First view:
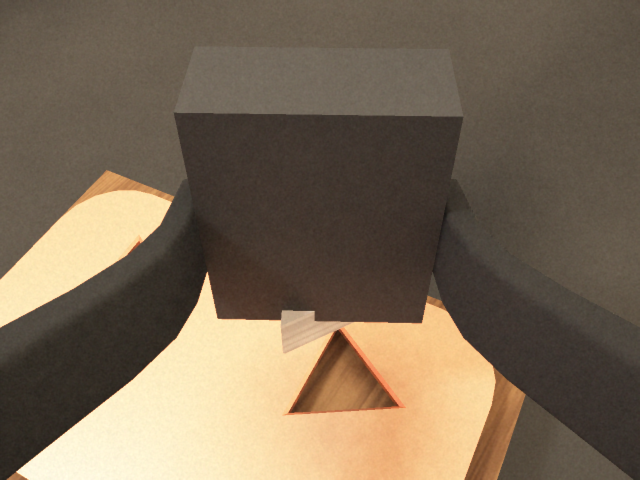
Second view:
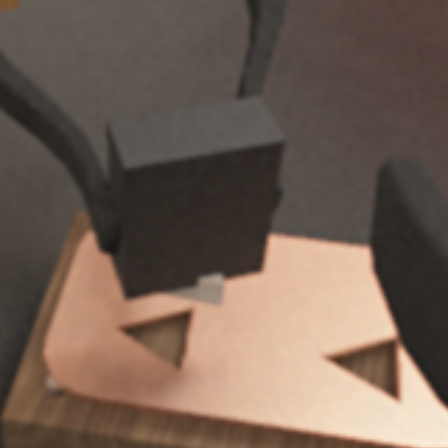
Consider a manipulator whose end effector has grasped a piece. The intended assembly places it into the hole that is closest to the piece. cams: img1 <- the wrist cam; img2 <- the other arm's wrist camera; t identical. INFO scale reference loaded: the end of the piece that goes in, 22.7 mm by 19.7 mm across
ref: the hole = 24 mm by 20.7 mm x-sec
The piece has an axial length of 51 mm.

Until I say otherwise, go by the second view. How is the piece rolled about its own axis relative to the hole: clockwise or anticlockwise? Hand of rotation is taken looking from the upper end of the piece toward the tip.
anticlockwise
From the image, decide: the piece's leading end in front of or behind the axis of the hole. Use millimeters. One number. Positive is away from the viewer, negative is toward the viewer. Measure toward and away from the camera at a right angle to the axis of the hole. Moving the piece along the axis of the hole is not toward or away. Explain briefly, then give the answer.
The second view: tip at (184, 280), hole at (163, 332)
The first view: tip at (320, 307), hole at (341, 378)
Let g be the gap along the axis, d the offset away from the second view's camera, and s the offset to the right in the second view
s ≈ 4.9 mm
In the second view it looks 13.9 mm out along the axis: 0.68 g + 0.73 d - 0.01 s = 13.9
In the first view it looks 13.7 mm out along the axis: 0.42 g - 0.84 d + 0.34 s = 13.7
Solving: g = 23.4 mm, d = -2.6 mm
=> -2.6
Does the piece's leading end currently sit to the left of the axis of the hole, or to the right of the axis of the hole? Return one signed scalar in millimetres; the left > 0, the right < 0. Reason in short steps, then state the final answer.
Tip at (184, 280), hole at (163, 332)
Gap along the axis ≈ 23.1 mm
Pushed straight in, it lands at (180, 340)
Its miss has a component of 17.5 px to the right
Scale that way ≈ 3.59 px/mm
Offset = 17.5 / 3.59 = 4.9 mm
=> -4.9
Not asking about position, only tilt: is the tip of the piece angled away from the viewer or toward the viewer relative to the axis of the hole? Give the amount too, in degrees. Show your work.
Tip at (184, 280)
50 mm back along its center line: (195, 134)
If it were straight, that would be at (196, 120)
The difference has a component of 12.6 px toward the viewer
At about 2.54 px/mm, that's 12.6 / 2.54 = 5.0 mm
Its upper end leans asin(5.0 / 50) = 6° that way, so its tip points away from the viewer
=> away, 6 degrees
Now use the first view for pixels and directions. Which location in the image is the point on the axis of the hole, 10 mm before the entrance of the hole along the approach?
(340, 357)
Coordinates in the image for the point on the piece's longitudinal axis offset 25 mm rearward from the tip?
(320, 216)
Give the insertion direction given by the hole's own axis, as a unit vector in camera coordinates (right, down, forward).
[0.04, 0.61, 0.79]
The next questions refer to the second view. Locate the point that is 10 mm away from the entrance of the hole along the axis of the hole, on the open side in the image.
(164, 307)
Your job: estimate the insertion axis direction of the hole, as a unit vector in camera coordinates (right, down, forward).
[-0.04, 0.74, 0.67]
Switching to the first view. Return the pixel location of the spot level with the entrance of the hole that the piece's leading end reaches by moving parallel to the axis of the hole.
(325, 361)
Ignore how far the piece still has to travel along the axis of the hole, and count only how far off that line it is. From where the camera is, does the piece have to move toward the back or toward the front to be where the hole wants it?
front
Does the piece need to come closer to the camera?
Yes.
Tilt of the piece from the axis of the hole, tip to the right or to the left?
left
